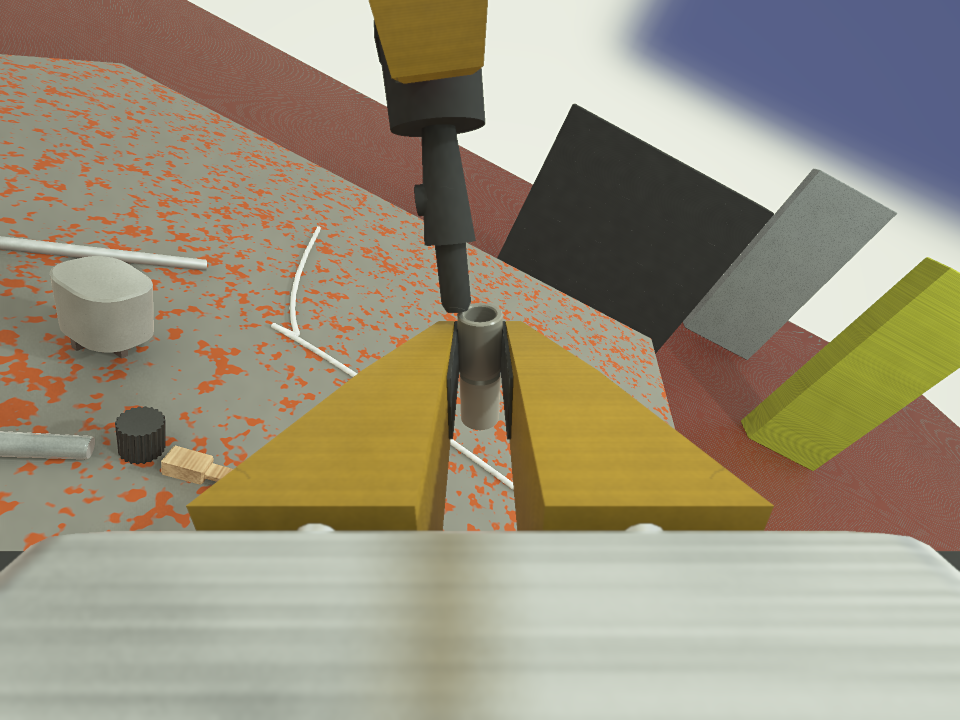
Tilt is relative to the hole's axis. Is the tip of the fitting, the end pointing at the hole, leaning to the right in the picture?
Yes
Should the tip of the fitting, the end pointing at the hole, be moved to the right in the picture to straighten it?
No
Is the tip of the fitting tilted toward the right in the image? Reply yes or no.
yes
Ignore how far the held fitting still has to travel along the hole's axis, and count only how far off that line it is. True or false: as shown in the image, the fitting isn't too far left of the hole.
False
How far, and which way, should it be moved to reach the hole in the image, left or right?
6 mm right
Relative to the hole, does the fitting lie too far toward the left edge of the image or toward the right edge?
It lies too far toward the left edge.
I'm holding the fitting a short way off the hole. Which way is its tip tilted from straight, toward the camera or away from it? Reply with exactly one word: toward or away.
toward
